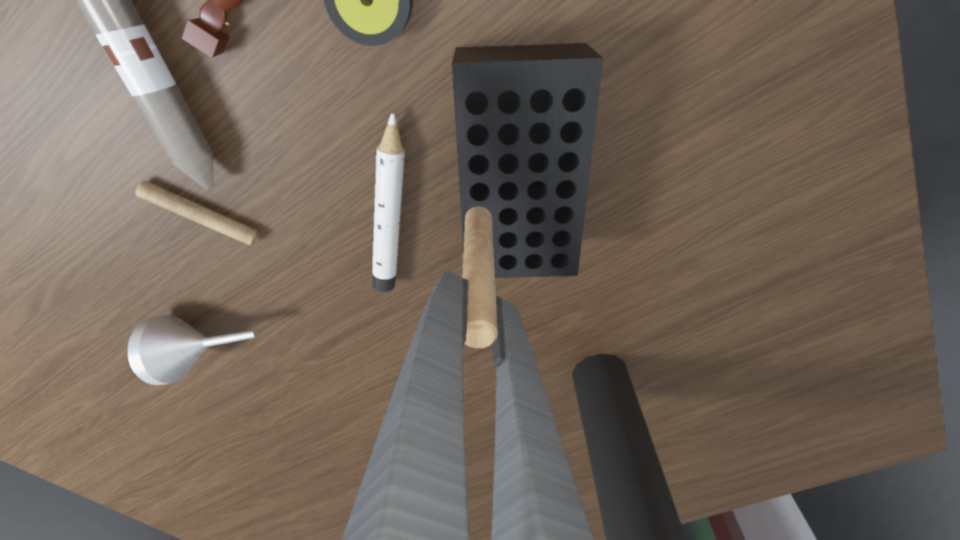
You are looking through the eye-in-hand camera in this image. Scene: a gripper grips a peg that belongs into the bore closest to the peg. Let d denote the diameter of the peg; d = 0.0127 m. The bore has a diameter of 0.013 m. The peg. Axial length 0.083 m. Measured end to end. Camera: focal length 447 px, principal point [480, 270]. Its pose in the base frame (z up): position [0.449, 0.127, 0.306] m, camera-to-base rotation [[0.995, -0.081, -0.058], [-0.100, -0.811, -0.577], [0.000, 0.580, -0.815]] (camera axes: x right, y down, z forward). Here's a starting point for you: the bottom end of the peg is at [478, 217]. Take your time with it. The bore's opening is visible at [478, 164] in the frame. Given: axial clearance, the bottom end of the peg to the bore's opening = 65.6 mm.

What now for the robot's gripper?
It's lined up and straight, so guide it straight in.

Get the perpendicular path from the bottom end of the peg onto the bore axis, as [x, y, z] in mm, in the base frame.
[0.0, 0.0, 0.0]

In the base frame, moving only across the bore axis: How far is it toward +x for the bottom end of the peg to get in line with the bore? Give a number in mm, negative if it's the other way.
0

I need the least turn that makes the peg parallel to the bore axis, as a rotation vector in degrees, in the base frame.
[0, 0, 0]
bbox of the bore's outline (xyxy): [468, 154, 489, 174]
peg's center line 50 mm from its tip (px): [478, 278]
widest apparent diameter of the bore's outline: 21 px
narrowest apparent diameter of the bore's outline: 20 px
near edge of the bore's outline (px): [478, 154]
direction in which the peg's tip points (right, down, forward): [0.00, -0.58, 0.82]
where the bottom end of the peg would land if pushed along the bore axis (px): [478, 164]
